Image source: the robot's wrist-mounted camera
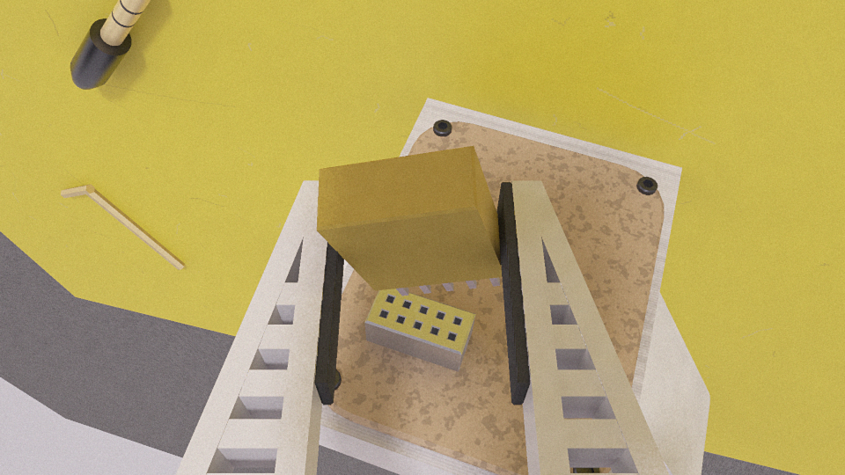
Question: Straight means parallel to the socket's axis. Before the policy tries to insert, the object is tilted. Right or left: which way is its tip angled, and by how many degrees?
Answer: Right, 15 degrees

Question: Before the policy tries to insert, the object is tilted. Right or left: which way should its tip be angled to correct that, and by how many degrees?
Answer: Left, 15 degrees

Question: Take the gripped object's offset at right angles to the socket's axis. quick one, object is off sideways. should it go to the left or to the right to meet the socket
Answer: to the left

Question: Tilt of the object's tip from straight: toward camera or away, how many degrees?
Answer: Away, 11°

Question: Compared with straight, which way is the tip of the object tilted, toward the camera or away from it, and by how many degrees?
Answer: Away from the camera, 11°

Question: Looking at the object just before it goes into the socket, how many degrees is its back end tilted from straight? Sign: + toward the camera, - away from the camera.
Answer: +11°

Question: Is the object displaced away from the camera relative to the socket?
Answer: No

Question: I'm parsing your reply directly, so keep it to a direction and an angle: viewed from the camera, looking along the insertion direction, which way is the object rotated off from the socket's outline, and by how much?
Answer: counterclockwise 20°
